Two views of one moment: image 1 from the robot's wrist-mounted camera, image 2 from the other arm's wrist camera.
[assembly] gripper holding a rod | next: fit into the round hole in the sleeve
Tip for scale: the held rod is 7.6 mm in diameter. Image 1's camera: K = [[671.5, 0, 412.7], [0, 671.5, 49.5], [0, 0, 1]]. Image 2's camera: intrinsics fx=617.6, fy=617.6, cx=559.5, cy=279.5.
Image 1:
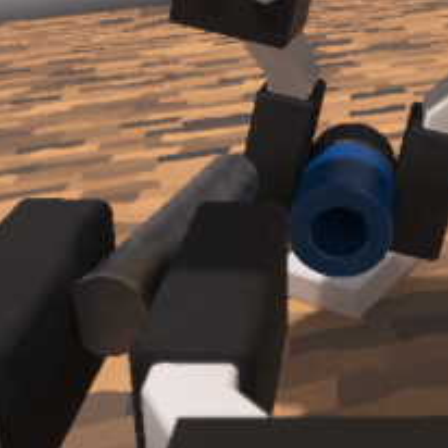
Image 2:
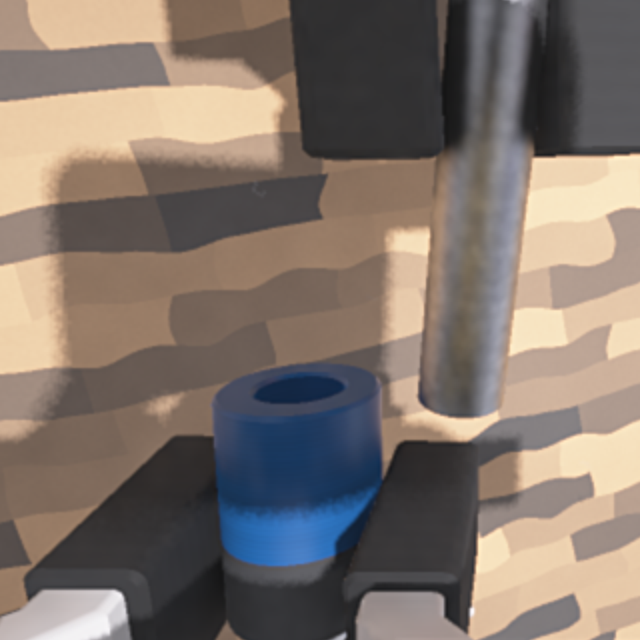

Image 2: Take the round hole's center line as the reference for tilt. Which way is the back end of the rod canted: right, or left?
It's canted right.
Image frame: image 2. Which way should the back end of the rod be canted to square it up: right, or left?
It should be canted left.
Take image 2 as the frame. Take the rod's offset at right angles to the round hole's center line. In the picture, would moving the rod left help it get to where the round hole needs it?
Yes
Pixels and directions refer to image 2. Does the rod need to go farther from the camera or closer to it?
Farther from the camera, by 9.1 mm.
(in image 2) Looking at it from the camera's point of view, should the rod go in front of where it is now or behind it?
behind
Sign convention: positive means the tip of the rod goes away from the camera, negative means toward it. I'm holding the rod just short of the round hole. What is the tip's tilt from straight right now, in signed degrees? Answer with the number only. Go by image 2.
7
